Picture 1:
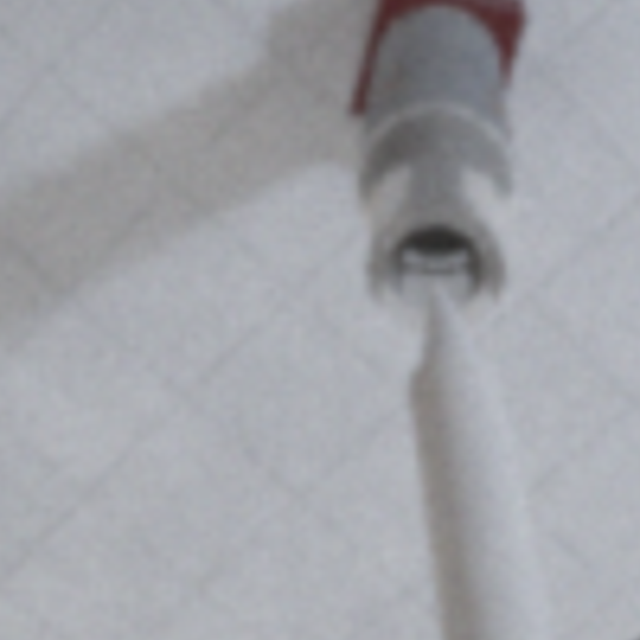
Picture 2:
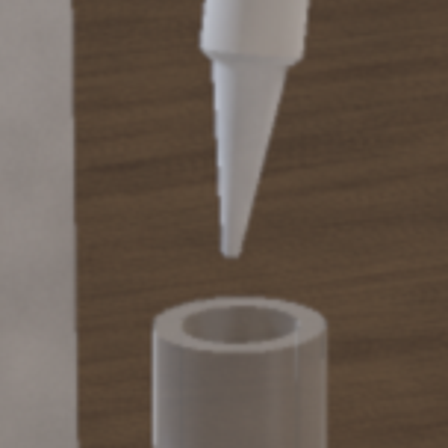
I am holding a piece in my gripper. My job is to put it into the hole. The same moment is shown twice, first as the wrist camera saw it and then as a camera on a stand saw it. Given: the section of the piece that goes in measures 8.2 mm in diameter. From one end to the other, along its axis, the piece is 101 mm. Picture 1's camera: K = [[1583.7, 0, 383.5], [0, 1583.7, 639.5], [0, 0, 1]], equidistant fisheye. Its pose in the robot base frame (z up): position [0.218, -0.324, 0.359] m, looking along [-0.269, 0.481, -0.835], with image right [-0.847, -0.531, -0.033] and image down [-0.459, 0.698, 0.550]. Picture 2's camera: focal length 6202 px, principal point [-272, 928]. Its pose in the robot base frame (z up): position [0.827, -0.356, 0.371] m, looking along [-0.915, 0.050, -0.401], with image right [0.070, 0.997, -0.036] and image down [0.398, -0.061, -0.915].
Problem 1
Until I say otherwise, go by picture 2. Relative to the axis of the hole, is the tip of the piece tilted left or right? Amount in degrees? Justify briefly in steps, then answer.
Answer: Tip at [230, 255]
20 mm back along its center line: [249, 71]
If it were straight, that would be at [230, 77]
The difference has a component of 19.4 px right
At about 9.23 px/mm, that's 19.4 / 9.23 = 2.1 mm
Its back end leans asin(2.1 / 20) = 6° that way, so its tip points left
=> left, 6°
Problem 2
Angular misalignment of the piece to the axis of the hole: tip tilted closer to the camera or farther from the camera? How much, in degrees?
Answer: closer, 13°
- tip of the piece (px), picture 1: [436, 283]
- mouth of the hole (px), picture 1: [435, 270]
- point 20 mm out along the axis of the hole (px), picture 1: [435, 325]
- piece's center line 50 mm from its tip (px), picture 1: [480, 541]
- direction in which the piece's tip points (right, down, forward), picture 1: [-0.07, -0.72, 0.69]
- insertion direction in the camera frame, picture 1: [0.03, -0.55, 0.83]
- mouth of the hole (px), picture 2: [239, 324]
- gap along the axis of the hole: 8.1 mm
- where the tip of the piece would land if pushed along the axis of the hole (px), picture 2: [231, 326]
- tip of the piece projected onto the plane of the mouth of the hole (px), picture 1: [436, 263]
